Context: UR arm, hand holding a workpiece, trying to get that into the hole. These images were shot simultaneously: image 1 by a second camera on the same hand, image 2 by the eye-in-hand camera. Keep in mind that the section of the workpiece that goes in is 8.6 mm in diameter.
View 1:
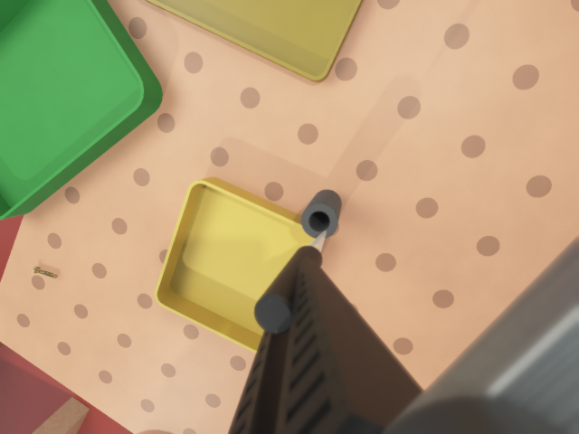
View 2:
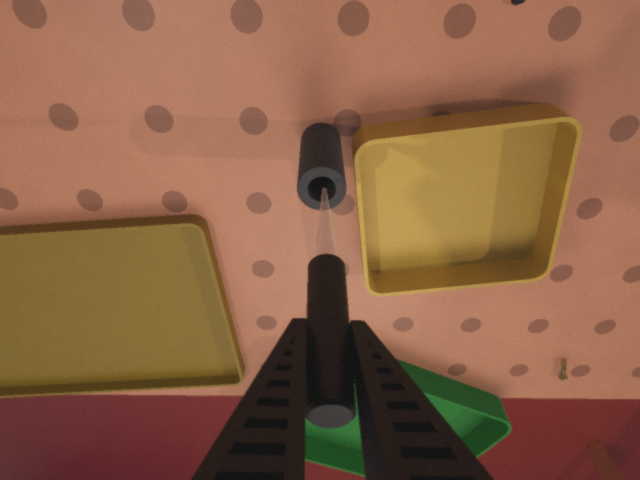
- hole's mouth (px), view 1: x=319, y=221
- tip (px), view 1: x=324, y=232
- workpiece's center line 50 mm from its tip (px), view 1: x=308, y=258
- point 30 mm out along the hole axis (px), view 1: x=313, y=235
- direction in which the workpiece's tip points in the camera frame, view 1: [0.24, -0.18, 0.95]
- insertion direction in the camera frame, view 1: [0.19, -0.21, 0.96]
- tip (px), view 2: x=324, y=188
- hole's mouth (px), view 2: x=321, y=189
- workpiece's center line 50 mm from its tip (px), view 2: x=326, y=266
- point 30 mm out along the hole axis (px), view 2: x=322, y=224
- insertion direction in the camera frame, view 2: [-0.01, -0.57, 0.82]
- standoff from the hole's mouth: 10 mm
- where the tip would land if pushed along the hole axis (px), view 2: x=323, y=178
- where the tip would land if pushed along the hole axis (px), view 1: x=326, y=227
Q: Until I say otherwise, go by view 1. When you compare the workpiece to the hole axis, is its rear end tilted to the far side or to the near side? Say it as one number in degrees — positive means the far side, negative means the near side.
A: -1
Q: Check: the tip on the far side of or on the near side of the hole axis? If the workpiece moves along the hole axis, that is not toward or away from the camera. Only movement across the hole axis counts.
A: far side
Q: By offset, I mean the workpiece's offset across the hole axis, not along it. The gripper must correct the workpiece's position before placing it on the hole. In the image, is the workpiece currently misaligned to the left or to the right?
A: To the right
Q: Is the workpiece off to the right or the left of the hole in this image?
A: The right
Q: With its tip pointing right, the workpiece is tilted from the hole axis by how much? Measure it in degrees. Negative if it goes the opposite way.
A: 4
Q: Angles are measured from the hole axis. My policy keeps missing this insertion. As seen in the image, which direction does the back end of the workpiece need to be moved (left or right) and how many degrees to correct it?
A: Right, 4 degrees
